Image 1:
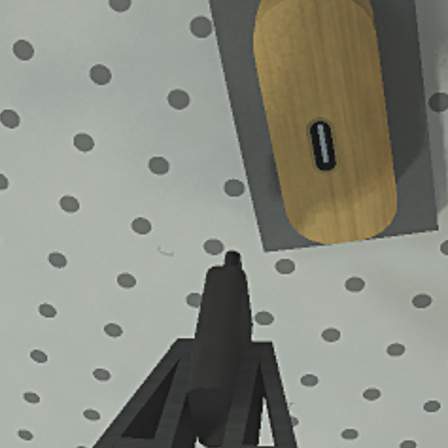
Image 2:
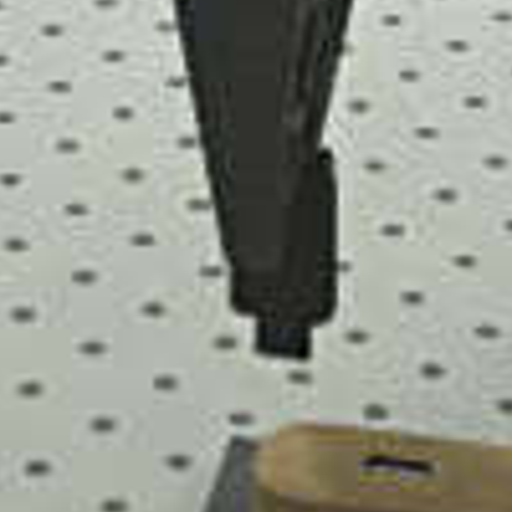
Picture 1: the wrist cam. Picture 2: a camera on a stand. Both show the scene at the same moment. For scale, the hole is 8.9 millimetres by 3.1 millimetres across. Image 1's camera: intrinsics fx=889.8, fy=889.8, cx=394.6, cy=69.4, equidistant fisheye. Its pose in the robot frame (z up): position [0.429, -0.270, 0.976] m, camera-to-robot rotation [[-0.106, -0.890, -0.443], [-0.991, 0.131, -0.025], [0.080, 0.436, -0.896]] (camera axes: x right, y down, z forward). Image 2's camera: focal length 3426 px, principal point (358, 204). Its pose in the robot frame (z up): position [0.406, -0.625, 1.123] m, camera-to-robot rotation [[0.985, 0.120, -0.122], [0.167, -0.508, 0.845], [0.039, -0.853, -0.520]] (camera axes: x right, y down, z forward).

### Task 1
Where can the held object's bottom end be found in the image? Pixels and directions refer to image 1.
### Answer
(235, 269)
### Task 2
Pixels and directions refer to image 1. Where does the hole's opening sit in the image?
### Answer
(323, 146)
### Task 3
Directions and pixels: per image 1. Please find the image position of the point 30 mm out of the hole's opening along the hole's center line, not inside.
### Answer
(326, 270)
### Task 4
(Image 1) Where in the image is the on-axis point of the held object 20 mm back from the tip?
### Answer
(221, 358)
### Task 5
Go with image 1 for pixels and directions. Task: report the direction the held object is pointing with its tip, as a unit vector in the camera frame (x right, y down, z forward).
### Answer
[-0.04, -0.47, 0.88]
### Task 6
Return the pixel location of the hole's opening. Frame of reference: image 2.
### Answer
(397, 465)
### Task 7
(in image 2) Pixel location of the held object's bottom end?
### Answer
(282, 355)
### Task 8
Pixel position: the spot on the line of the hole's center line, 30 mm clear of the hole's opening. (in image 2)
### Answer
(408, 273)
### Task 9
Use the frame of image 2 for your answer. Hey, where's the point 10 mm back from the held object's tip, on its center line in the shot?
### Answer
(282, 291)
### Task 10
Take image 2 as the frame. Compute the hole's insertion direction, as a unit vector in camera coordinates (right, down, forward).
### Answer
[-0.04, 0.85, 0.52]
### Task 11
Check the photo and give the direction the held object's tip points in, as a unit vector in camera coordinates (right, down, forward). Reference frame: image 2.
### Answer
[-0.02, 0.88, 0.48]
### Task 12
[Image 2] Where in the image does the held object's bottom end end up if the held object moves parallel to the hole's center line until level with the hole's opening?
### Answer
(281, 375)
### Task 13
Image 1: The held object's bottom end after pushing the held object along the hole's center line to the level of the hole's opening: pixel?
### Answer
(236, 256)
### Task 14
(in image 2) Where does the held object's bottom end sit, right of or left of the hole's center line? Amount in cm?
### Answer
Left, 1.60 cm
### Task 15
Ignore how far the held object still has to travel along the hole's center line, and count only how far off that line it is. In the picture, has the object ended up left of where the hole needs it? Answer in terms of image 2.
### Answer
Yes
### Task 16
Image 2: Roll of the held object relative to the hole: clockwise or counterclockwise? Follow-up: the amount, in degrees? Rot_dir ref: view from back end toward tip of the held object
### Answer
Clockwise, 6°
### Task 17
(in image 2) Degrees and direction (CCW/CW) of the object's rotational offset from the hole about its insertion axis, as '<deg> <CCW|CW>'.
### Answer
6 CW
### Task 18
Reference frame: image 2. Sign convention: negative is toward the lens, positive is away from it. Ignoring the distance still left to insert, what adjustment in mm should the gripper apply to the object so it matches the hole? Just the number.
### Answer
-19.8
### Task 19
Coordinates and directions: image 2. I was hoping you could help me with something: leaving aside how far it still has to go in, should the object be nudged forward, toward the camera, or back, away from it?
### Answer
forward
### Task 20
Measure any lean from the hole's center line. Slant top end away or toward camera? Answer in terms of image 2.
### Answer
toward
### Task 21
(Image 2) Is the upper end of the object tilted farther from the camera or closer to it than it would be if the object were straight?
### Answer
farther
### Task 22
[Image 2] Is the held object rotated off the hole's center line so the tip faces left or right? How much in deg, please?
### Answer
Right, 1°
